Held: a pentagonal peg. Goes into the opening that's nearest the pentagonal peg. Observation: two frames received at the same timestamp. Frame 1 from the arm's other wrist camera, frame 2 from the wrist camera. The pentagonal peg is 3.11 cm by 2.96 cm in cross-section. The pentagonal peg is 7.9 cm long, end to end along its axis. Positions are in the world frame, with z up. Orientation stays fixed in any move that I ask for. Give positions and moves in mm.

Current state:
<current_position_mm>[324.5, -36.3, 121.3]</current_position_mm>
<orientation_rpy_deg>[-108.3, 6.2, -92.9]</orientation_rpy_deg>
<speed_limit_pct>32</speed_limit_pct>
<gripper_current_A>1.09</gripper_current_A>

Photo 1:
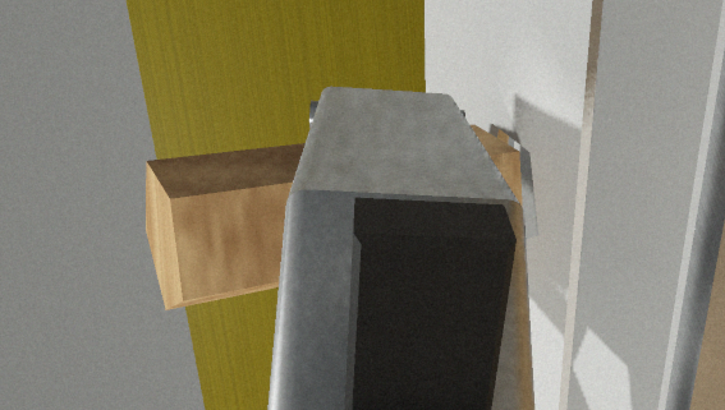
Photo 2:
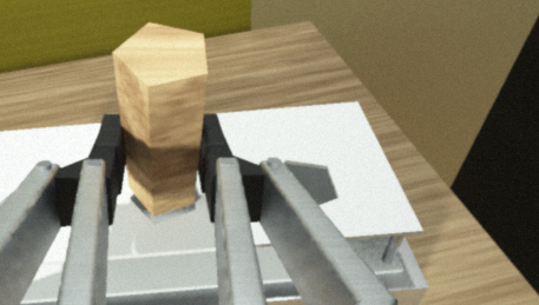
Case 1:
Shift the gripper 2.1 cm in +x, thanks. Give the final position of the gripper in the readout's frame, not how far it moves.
[345.5, -36.3, 121.3]

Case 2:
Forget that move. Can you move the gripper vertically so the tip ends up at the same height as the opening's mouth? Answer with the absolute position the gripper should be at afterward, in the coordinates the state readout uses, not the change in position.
[324.5, -36.3, 117.2]
